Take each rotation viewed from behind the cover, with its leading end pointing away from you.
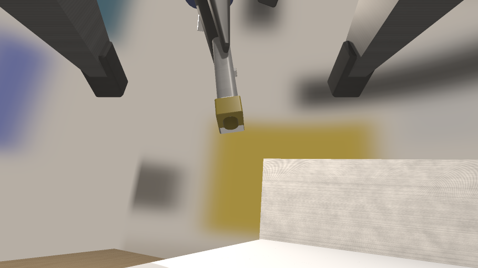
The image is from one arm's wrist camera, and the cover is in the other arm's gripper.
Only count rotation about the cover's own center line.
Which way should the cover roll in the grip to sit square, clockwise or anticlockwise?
Anticlockwise
